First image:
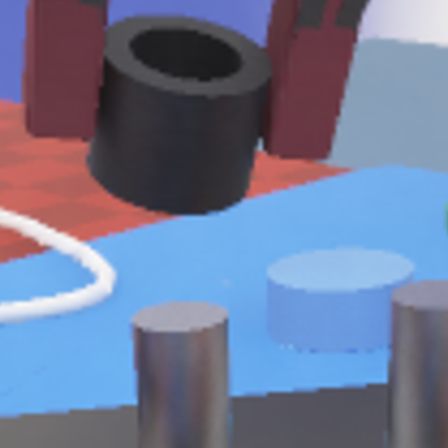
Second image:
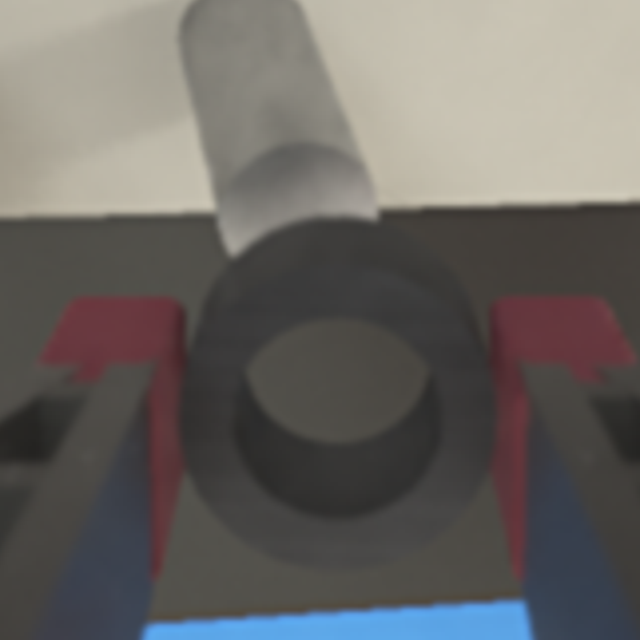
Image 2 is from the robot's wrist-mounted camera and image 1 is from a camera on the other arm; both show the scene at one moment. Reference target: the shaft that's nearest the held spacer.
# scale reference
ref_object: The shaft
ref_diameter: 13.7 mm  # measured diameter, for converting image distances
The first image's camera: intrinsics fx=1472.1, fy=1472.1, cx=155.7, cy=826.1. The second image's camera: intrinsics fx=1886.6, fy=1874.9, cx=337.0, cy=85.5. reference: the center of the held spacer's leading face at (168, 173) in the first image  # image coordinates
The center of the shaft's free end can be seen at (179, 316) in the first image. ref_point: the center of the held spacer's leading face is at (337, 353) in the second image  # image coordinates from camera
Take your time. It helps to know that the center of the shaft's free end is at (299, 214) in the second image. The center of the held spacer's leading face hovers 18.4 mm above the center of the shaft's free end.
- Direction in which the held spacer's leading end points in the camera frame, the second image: [0.00, -0.16, 0.99]
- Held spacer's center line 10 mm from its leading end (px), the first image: (179, 99)
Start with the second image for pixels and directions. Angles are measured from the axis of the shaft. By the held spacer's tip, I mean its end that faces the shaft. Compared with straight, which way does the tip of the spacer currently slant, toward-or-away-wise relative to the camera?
Away from the camera
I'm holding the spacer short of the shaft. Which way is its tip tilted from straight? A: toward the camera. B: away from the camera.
B
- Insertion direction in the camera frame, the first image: [0.06, 0.81, 0.59]
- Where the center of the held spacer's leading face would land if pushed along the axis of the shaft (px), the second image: (301, 237)
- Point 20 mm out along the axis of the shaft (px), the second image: (338, 339)
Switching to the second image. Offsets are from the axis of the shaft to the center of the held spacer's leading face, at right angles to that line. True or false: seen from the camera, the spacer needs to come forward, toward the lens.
True
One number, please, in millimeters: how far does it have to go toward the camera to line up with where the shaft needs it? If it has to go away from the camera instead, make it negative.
+2.3 mm
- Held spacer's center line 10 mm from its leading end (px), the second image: (337, 393)
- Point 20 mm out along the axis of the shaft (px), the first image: (171, 164)
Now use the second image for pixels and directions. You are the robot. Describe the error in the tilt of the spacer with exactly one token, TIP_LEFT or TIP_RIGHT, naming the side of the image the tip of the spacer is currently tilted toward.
TIP_RIGHT
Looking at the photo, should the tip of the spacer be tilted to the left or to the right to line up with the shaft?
To the left.
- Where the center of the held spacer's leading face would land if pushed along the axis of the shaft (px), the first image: (175, 311)
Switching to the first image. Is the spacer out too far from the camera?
Yes
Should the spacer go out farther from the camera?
No
